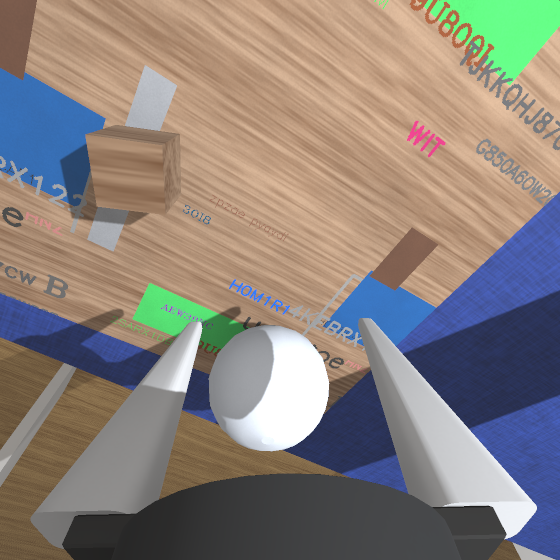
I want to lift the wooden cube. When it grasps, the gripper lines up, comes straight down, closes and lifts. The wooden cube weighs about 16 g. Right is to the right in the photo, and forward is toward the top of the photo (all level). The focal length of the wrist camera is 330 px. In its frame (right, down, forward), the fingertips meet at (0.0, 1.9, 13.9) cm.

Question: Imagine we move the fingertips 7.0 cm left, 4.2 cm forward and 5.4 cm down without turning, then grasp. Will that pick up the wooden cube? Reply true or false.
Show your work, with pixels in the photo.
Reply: Open fingertips: (68, 189) and (203, 186)
Their height above the table: 0.9 cm
Way in: clear.
The fingers overlap it by 2.1 cm from their tips.
Width at the pads: 3.0 cm
Once gripped, the pads press on it about 5° from head-on.
Weight: about 16 g
Center of mass: (140, 168), 1.2 cm horizontally from the middle of where it's gripped
The pads can hold that.
Answer: true

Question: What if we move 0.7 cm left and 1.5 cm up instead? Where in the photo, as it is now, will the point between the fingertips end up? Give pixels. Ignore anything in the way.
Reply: (262, 350)

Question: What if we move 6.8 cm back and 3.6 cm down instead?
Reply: (279, 372)

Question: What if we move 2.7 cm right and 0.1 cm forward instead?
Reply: (344, 322)

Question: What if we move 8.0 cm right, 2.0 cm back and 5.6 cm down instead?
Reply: (411, 289)
